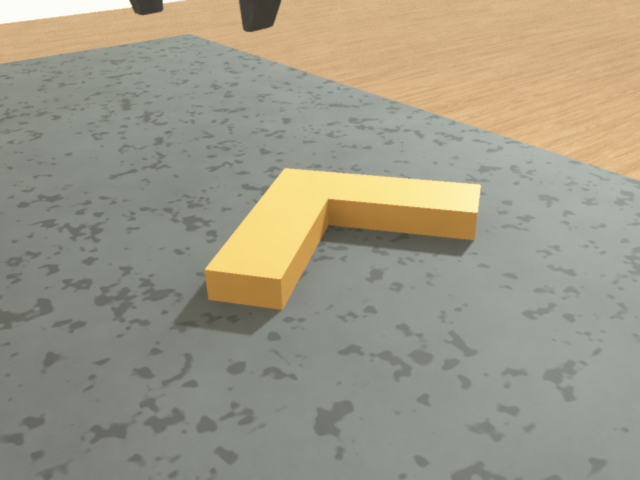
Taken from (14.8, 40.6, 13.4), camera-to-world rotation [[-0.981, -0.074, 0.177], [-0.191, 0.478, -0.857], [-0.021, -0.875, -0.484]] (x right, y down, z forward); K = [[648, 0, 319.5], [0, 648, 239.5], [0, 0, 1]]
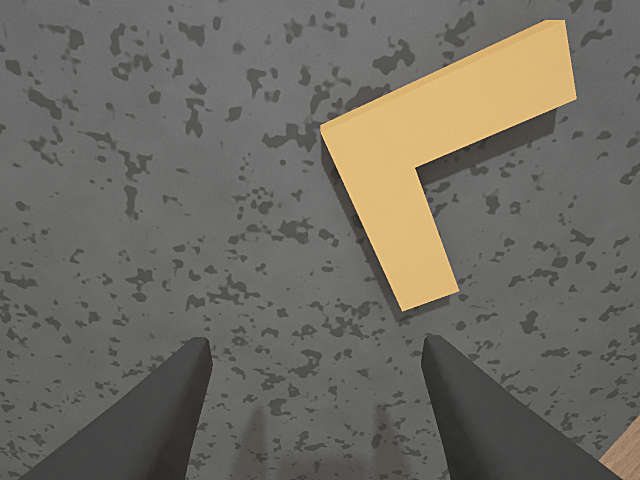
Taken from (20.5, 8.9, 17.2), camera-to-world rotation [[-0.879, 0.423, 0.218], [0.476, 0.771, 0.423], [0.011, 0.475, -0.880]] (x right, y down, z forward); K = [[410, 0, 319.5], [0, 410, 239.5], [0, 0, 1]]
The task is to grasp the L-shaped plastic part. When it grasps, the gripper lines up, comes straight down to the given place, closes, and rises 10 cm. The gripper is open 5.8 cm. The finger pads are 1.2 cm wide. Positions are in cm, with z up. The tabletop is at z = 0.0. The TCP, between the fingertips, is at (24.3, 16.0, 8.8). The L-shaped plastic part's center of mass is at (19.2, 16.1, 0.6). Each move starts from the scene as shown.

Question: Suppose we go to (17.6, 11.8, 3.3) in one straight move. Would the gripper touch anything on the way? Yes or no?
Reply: No

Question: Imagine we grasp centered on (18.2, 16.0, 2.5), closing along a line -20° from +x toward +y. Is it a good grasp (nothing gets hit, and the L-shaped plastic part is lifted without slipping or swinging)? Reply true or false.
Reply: false

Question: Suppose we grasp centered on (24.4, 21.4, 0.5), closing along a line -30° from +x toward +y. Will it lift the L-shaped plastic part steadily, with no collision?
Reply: No.
